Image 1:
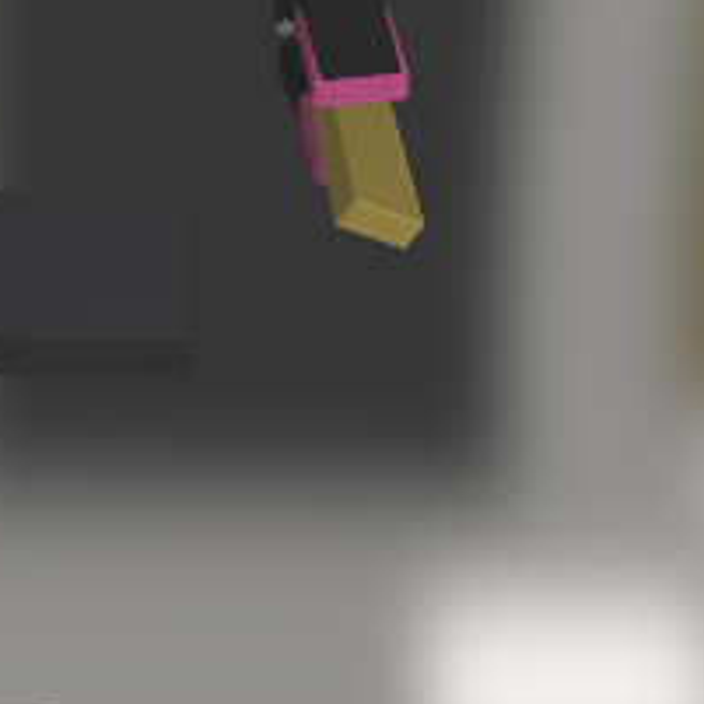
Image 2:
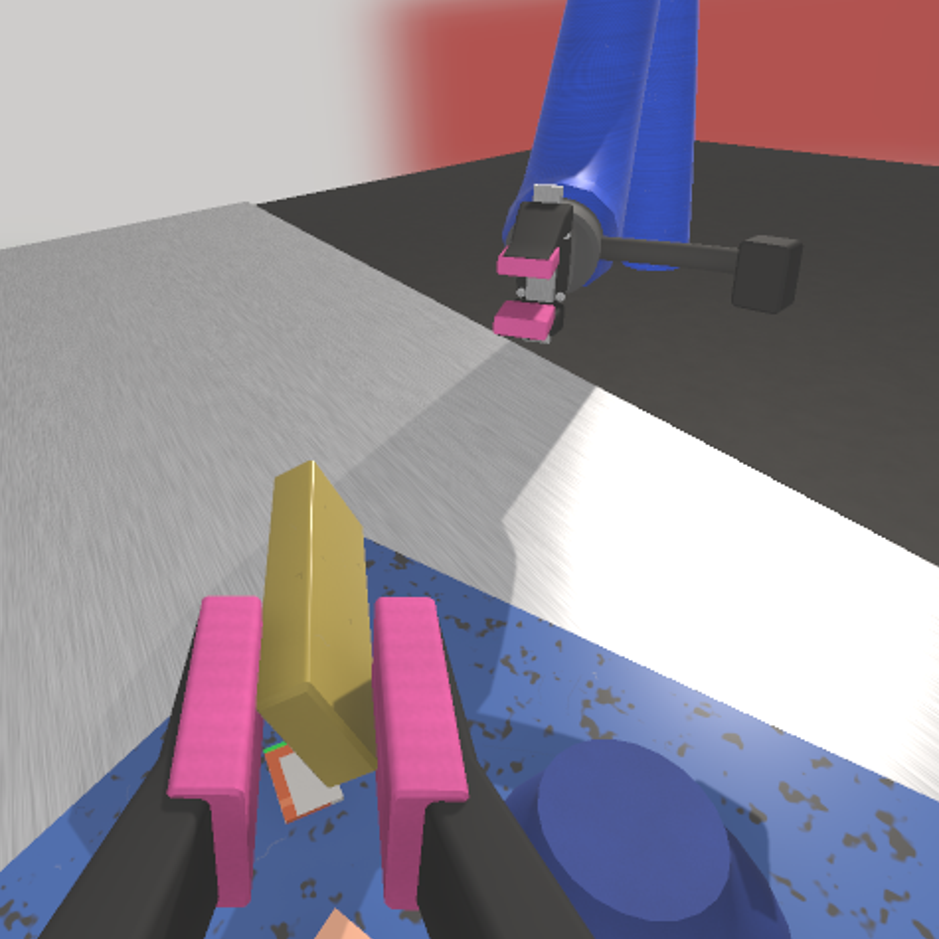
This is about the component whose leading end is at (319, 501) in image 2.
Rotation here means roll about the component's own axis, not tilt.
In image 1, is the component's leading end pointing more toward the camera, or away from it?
toward
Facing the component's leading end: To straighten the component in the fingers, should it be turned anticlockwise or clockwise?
anticlockwise
